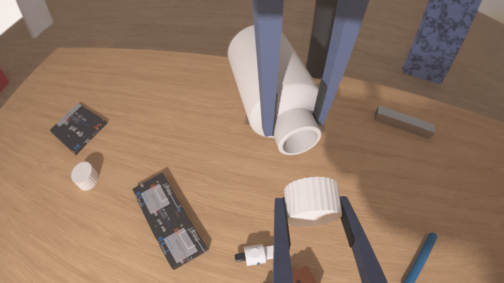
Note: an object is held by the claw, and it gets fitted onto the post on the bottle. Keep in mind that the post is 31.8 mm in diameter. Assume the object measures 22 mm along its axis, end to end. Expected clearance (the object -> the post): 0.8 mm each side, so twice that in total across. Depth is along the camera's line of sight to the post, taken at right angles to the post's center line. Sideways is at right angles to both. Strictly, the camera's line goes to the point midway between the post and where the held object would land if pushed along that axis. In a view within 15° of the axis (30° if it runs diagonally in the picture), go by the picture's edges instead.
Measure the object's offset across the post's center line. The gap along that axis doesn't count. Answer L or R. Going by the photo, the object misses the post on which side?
L

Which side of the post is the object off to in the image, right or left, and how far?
Left, 5.5 mm

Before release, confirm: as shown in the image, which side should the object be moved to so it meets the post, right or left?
Right

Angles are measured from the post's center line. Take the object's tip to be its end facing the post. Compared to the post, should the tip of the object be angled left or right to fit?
Left.

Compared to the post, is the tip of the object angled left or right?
Right.

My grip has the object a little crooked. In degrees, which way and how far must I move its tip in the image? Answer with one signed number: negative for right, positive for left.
14°

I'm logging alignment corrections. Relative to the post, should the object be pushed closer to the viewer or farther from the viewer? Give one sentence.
It should be pushed closer to the viewer.

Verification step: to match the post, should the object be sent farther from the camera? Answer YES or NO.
NO

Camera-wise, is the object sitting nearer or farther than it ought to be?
farther
